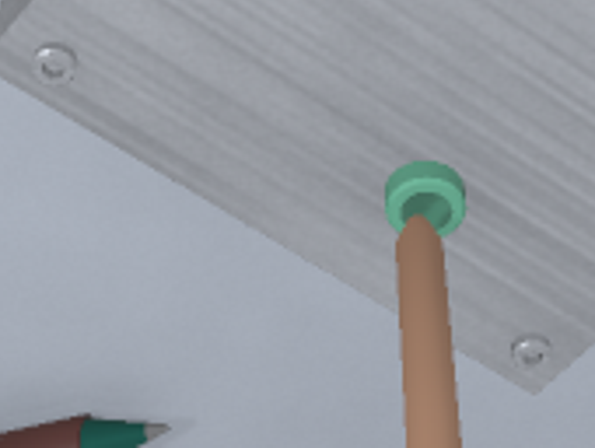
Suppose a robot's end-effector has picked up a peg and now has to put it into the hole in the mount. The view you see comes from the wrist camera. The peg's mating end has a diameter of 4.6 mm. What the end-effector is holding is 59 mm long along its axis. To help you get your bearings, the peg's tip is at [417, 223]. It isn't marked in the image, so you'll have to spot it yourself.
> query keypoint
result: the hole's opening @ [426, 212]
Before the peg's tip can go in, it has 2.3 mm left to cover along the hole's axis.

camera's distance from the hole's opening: 15.1 cm
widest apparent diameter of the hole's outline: 52 px
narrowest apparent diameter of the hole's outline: 40 px
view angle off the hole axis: 44.3°
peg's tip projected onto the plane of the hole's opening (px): [416, 205]
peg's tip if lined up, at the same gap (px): [427, 230]
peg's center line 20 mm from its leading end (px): [431, 409]
